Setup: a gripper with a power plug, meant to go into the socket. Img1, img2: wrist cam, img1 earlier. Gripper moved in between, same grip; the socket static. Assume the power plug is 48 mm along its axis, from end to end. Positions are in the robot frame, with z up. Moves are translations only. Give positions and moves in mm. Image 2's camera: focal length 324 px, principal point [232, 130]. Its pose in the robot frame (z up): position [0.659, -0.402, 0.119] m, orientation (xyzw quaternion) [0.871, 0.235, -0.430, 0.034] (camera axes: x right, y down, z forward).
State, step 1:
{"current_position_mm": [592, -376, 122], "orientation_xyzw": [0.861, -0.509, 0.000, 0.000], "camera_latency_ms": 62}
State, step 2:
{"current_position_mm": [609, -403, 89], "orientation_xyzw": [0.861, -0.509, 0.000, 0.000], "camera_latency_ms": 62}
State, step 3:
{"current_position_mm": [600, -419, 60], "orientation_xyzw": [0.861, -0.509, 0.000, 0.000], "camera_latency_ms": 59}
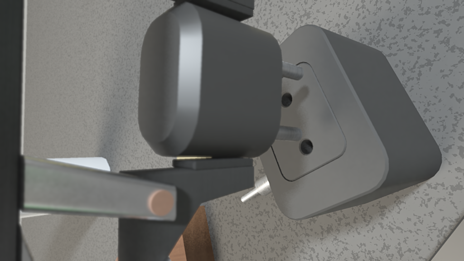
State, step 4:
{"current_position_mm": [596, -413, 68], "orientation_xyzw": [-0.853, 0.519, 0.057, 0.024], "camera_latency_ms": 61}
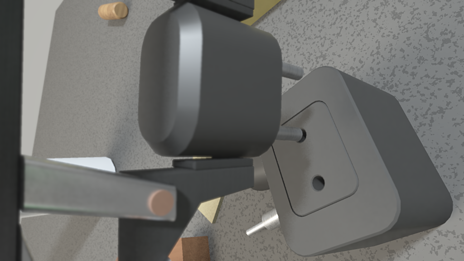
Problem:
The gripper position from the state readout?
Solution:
[596, -413, 68]
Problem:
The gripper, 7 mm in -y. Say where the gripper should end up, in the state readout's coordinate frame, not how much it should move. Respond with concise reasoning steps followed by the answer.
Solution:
Now at [596, -413, 68]
Move by [0, -7, 0]
x: 596 + 0 = 596
y: -413 - 7 = -420
z: 68 + 0 = 68
Answer: [596, -420, 68]
